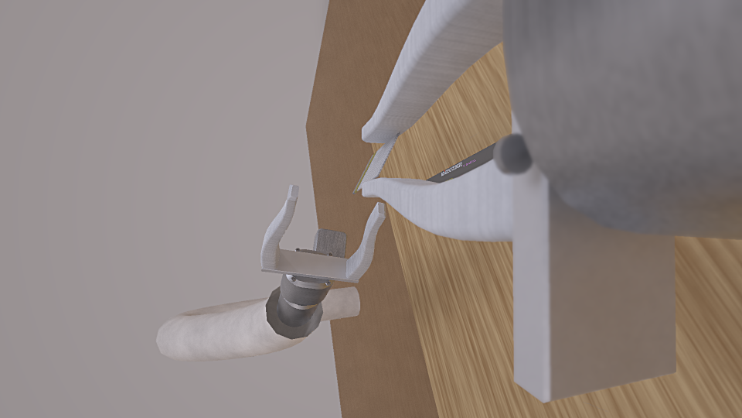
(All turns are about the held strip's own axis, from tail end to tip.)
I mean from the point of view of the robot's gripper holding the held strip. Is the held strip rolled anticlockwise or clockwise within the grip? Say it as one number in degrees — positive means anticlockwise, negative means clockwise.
-29

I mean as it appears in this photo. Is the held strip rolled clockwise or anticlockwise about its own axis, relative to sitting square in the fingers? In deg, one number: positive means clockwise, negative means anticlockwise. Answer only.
29
